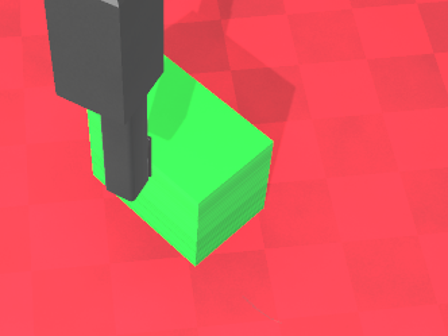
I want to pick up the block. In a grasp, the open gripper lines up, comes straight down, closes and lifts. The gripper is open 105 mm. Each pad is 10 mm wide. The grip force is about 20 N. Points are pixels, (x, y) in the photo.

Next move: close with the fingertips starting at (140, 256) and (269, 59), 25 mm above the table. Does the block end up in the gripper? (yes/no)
yes
